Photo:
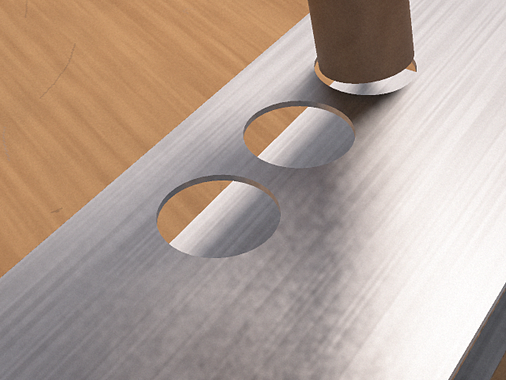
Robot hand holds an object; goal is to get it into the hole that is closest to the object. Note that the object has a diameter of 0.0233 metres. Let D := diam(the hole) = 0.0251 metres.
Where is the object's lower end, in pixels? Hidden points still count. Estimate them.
(366, 58)
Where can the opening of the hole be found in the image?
(365, 66)
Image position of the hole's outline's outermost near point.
(363, 94)
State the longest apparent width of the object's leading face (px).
96 px
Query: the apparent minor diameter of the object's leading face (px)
46 px
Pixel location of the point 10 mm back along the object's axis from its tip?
(361, 21)
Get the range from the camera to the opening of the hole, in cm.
22.5 cm
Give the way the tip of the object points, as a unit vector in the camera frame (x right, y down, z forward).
[0.19, 0.79, 0.58]
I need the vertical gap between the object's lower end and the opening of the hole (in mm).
2 mm
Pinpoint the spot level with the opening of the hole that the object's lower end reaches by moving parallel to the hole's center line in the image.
(365, 66)
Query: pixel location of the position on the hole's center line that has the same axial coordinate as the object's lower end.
(365, 58)
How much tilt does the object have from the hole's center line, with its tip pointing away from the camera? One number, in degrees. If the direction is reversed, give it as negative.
-3
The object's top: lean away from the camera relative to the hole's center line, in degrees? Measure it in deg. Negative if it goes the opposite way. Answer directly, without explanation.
+3
